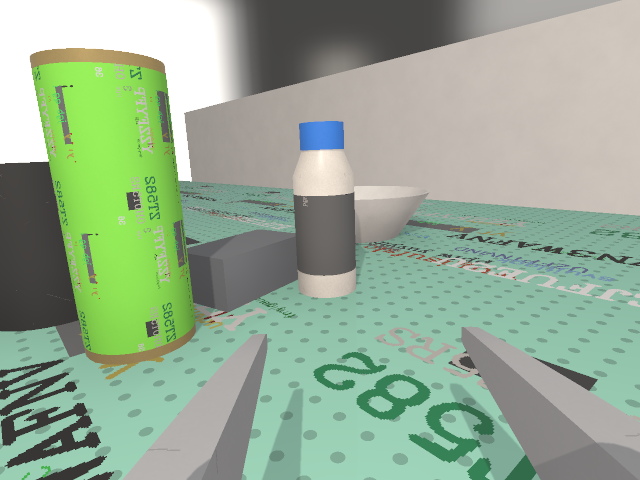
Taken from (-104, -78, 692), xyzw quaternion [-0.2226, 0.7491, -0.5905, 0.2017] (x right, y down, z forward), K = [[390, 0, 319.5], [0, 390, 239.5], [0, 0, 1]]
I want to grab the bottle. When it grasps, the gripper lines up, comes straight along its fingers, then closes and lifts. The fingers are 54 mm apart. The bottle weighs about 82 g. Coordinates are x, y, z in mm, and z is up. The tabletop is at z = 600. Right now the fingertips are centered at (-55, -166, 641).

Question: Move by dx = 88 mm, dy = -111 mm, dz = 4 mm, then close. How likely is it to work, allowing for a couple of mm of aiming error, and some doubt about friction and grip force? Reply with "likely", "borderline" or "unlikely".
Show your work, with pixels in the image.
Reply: Open fingertips: (283, 229) and (368, 226)
Their height above the table: 45 mm
Way in: clear.
The fingers overlap it by 5 mm from their tips.
They meet a corner or a slope.
That's too steep for friction to hold.
Answer: unlikely

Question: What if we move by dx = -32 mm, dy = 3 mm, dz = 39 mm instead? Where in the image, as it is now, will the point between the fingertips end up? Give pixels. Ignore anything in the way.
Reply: (490, 202)

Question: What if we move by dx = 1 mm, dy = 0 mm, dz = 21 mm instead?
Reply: (361, 263)
